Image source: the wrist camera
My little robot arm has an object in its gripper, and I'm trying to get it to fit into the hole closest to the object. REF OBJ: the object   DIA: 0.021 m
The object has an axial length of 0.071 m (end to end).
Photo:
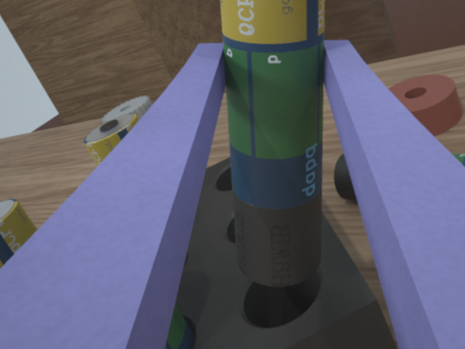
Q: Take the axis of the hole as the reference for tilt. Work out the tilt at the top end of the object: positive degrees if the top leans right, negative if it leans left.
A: +19°
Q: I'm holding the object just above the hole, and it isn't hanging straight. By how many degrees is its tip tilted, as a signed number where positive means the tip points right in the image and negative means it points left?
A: -19°
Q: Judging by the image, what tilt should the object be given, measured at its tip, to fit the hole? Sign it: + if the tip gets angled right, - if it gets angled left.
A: 19°
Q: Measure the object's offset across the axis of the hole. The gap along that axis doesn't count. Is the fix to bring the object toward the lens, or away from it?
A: Away from the lens, 3.9 mm.
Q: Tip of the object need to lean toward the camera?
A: Yes
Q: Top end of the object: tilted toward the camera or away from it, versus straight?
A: Toward
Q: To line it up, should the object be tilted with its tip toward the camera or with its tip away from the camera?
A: Tilt it 8° with its tip toward the camera.
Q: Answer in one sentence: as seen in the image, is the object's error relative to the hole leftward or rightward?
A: Its error is rightward.
